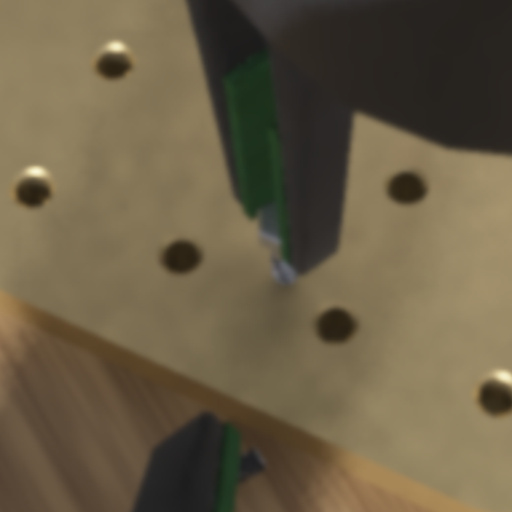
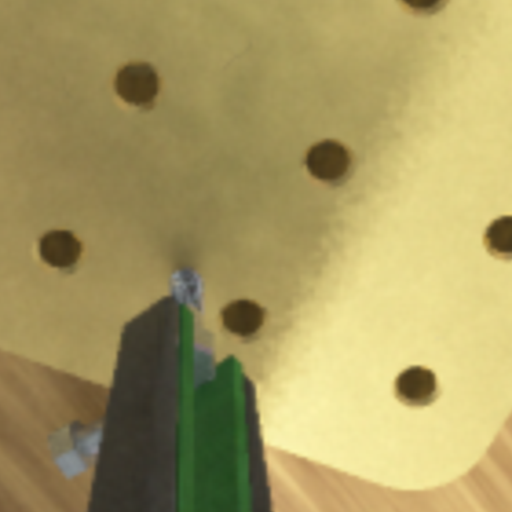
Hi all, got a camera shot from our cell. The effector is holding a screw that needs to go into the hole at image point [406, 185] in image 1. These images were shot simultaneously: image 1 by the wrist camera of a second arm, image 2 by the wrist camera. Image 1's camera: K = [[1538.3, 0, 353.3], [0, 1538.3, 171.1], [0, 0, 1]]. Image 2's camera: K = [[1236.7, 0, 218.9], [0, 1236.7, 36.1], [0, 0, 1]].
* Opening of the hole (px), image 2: [328, 164]
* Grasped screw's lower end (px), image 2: [186, 281]
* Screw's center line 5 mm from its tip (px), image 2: [186, 300]
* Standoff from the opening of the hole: 2.2 mm
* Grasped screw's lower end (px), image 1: [286, 271]
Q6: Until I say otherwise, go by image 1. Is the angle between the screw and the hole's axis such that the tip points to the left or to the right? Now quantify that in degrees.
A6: Unclear from this view: probably between 38° left and 5° right. A closer look or another angle would help.
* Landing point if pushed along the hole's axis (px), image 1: [287, 276]
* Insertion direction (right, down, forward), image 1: [0.00, 0.46, 0.89]
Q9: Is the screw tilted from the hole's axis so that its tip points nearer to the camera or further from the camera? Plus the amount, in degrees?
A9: Hard to tell from this view: probably between 39° nearer and 10° further. A closer look or another angle would help.
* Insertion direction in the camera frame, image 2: [-0.02, -0.37, 0.93]
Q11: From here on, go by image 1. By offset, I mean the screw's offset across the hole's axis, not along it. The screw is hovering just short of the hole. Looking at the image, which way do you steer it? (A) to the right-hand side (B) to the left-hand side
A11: A
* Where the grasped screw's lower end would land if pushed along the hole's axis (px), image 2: [186, 273]
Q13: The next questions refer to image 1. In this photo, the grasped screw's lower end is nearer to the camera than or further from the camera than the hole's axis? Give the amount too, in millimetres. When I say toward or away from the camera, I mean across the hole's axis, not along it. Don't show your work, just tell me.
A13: Nearer, 17.8 mm
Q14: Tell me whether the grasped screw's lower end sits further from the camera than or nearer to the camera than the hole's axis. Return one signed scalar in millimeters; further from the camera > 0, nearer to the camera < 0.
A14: -17.8
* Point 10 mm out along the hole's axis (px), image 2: [336, 197]
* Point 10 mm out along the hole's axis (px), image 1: [408, 159]
